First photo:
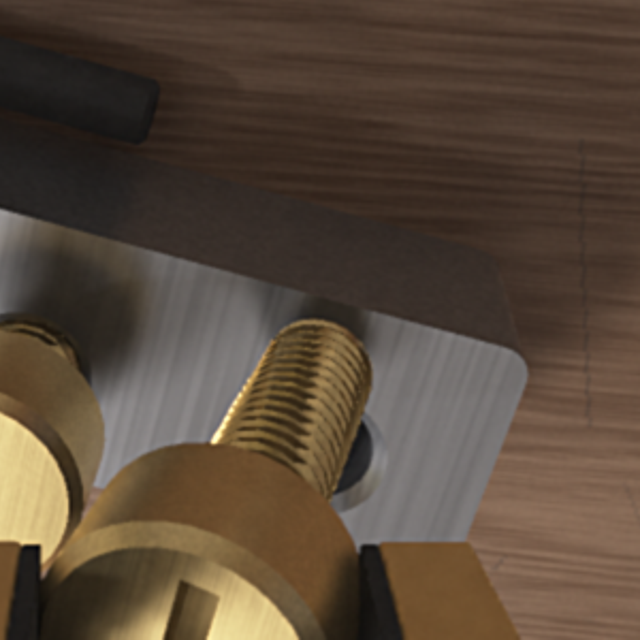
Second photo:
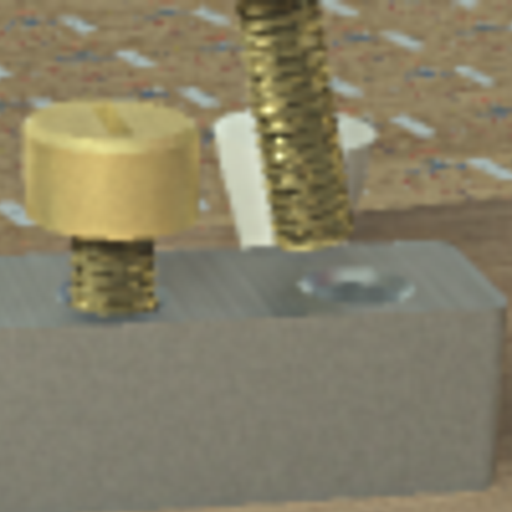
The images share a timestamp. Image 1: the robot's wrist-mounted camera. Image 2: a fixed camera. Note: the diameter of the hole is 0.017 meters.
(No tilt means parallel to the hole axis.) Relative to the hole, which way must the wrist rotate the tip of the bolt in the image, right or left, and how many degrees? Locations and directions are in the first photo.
Left, 11 degrees
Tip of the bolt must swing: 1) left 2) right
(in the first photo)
1
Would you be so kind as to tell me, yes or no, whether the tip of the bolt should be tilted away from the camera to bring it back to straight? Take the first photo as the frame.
No
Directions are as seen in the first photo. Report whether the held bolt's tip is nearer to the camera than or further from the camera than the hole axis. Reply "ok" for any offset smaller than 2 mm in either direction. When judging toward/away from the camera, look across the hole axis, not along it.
nearer
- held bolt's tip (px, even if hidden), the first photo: [319, 368]
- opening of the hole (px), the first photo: [316, 456]
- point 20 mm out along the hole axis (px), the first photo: [312, 541]
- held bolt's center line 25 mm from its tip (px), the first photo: [275, 460]
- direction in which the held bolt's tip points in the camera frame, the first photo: [0.27, -0.27, 0.92]
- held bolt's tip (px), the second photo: [313, 236]
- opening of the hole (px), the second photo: [357, 285]
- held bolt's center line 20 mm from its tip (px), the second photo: [296, 127]
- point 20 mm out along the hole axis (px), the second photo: [362, 172]
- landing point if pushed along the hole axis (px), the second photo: [313, 259]
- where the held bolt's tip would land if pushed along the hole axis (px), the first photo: [320, 353]
